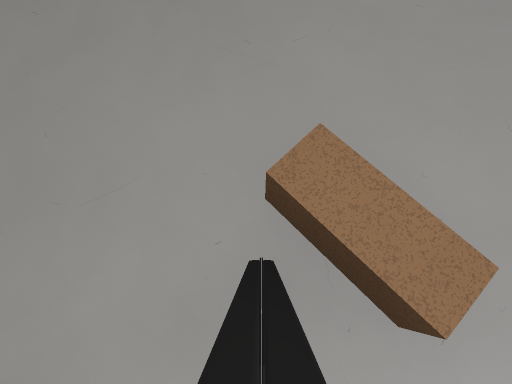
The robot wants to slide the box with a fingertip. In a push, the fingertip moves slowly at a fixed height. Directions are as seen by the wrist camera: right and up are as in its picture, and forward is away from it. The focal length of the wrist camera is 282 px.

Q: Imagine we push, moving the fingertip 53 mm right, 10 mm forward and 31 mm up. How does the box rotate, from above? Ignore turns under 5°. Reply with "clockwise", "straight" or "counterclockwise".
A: clockwise
